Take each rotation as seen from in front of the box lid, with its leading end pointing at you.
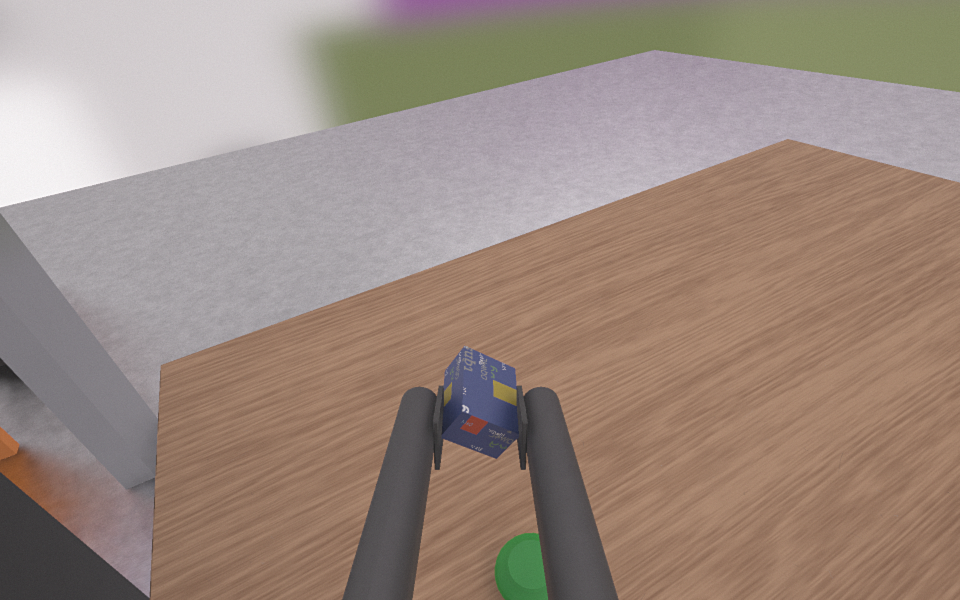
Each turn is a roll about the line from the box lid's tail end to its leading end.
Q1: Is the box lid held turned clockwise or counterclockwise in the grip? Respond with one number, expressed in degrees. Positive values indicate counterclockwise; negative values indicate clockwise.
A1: 31

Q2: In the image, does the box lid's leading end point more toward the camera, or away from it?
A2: away

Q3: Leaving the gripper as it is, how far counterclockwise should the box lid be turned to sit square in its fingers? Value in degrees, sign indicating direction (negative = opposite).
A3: -31
